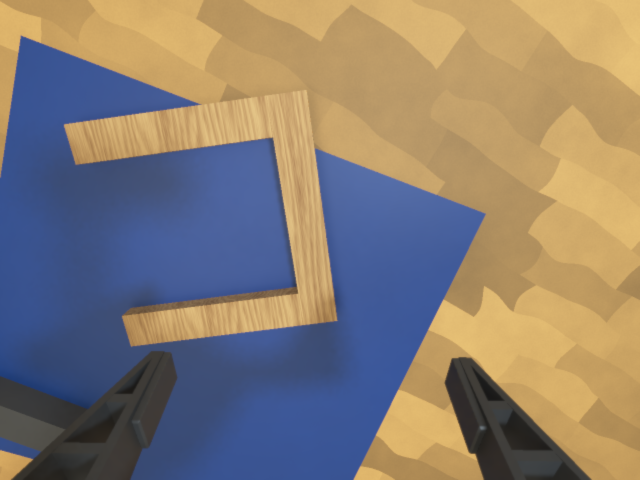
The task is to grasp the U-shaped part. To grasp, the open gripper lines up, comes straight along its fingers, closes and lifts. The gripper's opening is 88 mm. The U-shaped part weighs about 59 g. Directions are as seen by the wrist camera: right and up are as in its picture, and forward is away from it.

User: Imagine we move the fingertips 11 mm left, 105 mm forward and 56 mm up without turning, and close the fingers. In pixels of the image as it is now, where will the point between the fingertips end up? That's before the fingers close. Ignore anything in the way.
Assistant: (298, 215)

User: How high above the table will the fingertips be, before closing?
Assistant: 9 mm

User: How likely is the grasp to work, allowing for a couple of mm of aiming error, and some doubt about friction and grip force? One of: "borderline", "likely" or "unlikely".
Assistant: borderline

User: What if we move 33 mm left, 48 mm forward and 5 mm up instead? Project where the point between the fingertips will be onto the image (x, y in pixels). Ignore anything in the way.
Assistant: (242, 319)

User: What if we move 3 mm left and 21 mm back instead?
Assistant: (297, 395)

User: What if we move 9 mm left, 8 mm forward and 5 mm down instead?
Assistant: (286, 373)

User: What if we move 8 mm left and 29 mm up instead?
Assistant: (288, 278)
